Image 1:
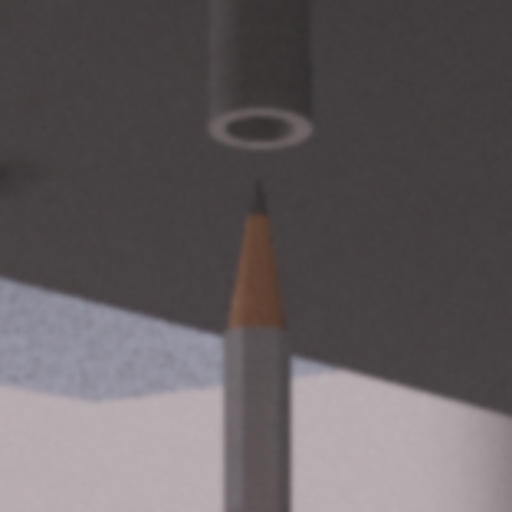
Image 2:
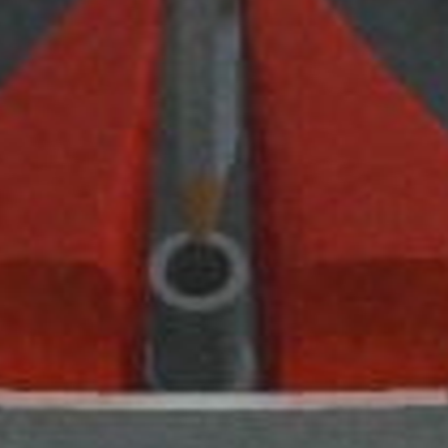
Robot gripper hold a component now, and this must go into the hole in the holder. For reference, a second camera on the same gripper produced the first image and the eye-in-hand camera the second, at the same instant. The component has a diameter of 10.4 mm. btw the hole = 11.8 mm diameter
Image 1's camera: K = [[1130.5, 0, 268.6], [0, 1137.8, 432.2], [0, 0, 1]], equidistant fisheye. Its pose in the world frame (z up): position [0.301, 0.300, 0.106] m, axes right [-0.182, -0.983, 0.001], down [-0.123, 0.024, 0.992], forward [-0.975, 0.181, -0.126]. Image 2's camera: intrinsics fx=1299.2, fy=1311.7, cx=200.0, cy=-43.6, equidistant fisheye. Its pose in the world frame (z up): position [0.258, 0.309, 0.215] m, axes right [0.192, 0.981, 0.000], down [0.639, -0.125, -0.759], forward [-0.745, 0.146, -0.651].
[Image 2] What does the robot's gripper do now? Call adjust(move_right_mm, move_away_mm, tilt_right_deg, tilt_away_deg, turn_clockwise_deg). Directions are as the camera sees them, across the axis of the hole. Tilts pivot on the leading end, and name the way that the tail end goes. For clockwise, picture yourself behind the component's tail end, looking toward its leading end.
adjust(-0.3, 6.7, 0, -3, 0)
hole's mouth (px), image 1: (260, 129)
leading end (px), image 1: (258, 180)
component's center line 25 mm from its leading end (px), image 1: (257, 338)
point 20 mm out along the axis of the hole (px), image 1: (260, 244)
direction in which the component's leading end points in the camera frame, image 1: [0.00, -1.00, 0.07]
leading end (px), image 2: (200, 260)
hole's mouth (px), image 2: (198, 268)
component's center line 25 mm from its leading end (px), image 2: (200, 152)
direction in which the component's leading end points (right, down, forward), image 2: [0.00, 0.80, 0.60]
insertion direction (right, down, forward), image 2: [0.00, 0.76, 0.65]
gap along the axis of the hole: 12 mm
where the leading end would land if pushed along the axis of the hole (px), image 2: (200, 301)
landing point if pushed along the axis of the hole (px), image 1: (258, 113)

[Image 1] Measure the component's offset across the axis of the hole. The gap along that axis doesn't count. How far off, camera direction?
7 mm too close to the camera.

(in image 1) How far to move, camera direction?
7 mm away from the camera.
